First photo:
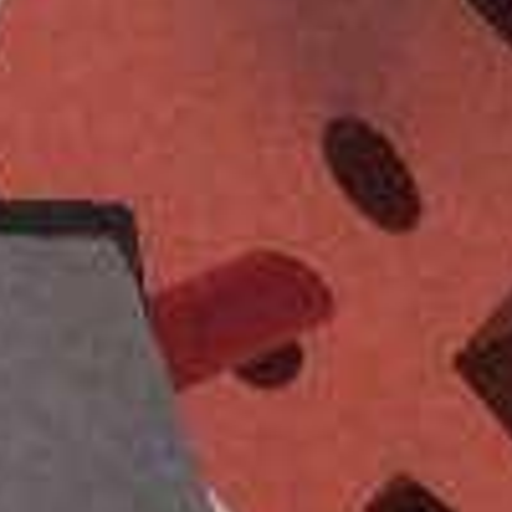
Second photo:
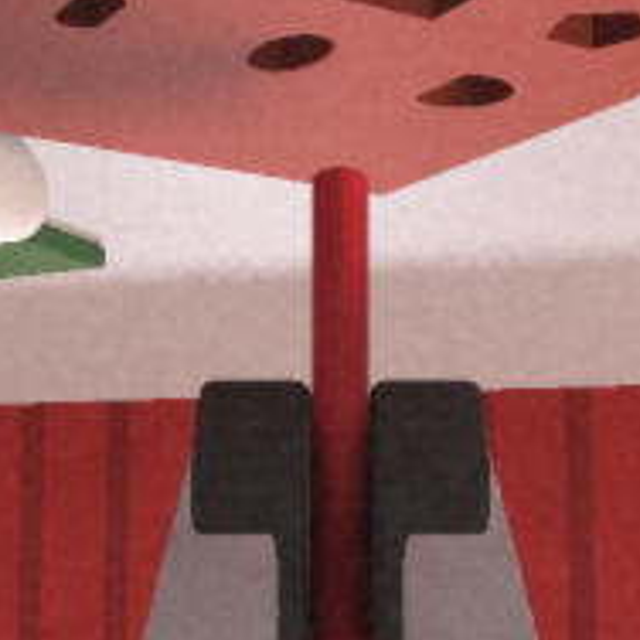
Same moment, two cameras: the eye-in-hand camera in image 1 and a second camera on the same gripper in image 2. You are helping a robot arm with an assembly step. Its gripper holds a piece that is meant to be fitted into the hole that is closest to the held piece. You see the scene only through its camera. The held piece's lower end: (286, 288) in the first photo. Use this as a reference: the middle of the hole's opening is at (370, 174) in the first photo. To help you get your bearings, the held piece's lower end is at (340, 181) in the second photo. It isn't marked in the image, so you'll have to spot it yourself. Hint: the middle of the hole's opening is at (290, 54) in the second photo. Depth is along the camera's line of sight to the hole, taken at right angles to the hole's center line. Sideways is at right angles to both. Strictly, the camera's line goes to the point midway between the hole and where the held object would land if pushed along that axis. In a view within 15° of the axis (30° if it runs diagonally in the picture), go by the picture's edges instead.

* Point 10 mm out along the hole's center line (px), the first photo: (273, 213)
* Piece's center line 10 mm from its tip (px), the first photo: (179, 335)
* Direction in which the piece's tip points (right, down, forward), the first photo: [0.72, -0.12, 0.69]
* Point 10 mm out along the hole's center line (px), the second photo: (289, 175)
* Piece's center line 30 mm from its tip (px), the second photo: (340, 564)
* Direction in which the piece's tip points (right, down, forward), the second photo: [0.00, -0.99, 0.11]
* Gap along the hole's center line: 11.1 mm
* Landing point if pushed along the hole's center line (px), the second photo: (340, 44)
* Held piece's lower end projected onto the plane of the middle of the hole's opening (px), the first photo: (393, 241)
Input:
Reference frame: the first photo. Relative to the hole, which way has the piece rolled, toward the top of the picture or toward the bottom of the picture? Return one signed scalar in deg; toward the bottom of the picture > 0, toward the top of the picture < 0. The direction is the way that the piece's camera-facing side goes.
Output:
-33
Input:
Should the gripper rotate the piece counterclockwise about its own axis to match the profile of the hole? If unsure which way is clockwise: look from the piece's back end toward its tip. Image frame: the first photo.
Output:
No
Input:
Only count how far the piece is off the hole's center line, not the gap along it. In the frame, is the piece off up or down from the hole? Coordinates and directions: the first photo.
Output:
down
